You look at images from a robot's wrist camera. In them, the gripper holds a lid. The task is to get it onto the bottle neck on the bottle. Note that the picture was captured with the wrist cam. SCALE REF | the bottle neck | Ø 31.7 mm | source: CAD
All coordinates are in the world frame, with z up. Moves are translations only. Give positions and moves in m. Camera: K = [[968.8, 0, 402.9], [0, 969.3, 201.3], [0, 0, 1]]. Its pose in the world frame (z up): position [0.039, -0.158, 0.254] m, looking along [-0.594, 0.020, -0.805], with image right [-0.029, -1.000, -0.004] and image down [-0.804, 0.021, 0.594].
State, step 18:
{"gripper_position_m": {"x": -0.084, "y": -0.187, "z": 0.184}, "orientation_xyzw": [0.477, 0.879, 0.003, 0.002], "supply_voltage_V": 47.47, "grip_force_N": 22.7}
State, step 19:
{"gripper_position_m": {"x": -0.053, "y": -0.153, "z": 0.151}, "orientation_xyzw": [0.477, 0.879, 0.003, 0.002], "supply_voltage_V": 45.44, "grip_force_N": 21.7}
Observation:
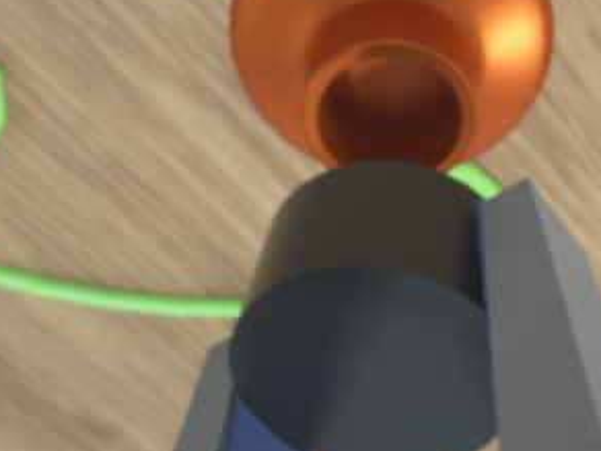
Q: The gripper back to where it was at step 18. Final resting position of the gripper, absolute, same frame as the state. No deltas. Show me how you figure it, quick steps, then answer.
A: Now at {"x": -0.053, "y": -0.153, "z": 0.151}
Move by {"x": -0.031, "y": -0.034, "z": 0.033}
x: -0.053 - 0.031 = -0.084
y: -0.153 - 0.034 = -0.187
z: 0.151 + 0.033 = 0.184
Answer: {"x": -0.084, "y": -0.187, "z": 0.184}
